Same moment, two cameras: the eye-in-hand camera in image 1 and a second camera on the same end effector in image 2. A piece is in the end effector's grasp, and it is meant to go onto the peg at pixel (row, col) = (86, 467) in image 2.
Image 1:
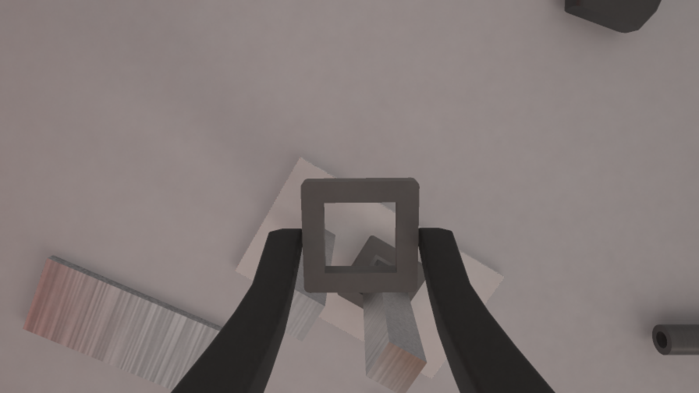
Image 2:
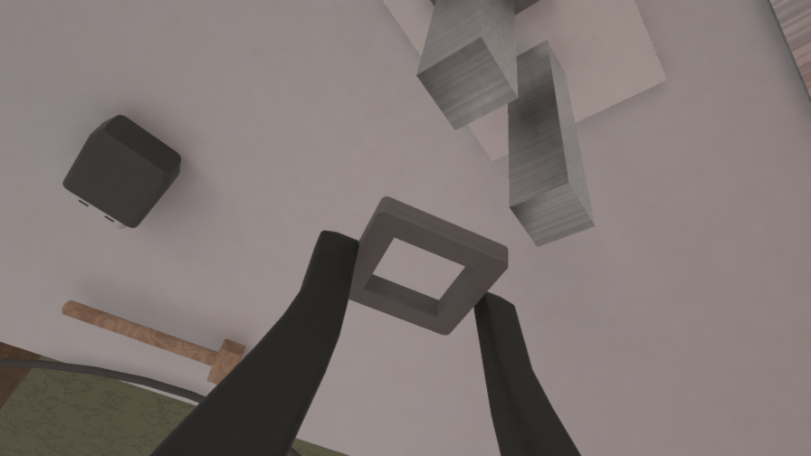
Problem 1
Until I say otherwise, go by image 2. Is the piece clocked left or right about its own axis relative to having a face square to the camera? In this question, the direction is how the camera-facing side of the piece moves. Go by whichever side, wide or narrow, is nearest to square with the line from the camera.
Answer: Right

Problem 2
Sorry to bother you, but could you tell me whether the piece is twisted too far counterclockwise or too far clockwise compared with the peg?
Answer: Counterclockwise

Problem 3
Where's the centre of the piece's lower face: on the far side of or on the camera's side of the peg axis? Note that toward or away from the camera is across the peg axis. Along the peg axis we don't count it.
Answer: Far side

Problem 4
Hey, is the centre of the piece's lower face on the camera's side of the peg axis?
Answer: No

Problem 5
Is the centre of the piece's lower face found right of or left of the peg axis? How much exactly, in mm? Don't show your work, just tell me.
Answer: Left, 3.4 mm

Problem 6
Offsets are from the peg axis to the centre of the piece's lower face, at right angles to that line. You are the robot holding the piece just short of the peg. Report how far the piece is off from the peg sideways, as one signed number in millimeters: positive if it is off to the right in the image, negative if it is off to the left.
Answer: -3.4 mm

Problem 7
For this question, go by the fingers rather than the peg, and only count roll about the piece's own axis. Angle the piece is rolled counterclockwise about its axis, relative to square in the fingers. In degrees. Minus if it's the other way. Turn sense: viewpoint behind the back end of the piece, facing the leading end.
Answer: 0

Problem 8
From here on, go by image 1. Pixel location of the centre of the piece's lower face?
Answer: (360, 232)

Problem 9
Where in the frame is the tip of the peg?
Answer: (396, 369)

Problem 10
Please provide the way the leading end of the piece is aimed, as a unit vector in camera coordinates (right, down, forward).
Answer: [0.01, -0.21, 0.98]

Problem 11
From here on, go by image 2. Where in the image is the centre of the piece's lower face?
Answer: (419, 262)

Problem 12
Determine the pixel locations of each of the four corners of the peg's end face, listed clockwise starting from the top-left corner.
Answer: (416, 75), (481, 36), (518, 98), (455, 130)

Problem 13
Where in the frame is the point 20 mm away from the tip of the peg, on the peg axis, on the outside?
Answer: (458, 172)

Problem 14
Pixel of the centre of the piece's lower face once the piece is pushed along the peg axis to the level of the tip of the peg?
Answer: (421, 255)

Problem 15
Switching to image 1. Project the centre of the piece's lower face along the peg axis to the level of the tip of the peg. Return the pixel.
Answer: (359, 229)
